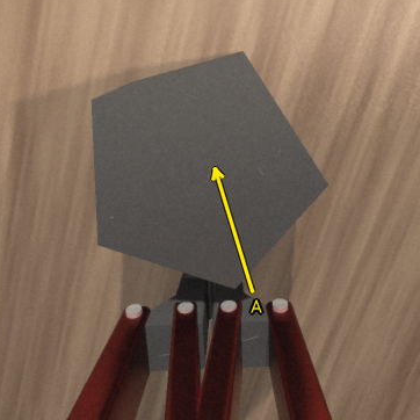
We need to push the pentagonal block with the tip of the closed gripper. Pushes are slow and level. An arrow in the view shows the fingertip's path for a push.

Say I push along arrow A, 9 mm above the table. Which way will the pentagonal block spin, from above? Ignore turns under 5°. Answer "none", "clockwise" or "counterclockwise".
none

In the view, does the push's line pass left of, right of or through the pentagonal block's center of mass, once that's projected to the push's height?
Through it

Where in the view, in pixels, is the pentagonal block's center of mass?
(205, 156)
